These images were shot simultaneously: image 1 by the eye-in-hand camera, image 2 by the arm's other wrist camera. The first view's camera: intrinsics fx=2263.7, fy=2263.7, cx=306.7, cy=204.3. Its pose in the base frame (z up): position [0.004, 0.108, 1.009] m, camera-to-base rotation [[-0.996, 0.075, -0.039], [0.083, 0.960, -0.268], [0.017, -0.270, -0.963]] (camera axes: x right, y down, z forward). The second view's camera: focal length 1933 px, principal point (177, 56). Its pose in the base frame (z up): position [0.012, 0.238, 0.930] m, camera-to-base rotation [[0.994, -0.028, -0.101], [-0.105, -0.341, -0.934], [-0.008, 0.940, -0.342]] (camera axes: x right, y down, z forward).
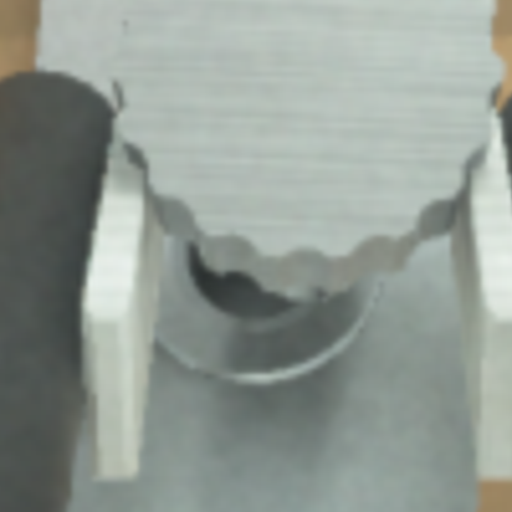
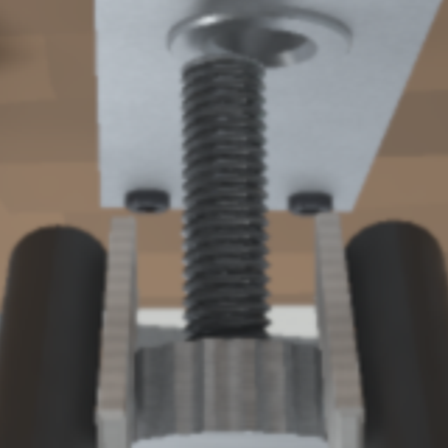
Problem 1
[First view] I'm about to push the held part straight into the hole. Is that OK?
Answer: Not yet. Shift the held part 3.4 mm left. Then push it straight in.
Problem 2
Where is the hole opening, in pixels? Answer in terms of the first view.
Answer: (253, 250)
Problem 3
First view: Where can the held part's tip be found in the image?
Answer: (306, 243)
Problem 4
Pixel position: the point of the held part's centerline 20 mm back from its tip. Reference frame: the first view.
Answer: (306, 154)
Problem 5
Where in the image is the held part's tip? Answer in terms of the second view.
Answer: (222, 67)
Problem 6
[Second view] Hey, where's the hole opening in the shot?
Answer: (259, 49)
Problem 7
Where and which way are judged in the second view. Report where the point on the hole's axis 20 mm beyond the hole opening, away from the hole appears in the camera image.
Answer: (260, 262)
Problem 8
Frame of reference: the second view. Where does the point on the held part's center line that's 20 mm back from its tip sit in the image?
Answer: (226, 281)
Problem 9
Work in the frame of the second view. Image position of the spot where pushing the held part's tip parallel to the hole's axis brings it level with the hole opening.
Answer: (222, 49)
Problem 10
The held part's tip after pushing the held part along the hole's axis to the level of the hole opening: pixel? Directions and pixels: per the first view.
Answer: (306, 250)
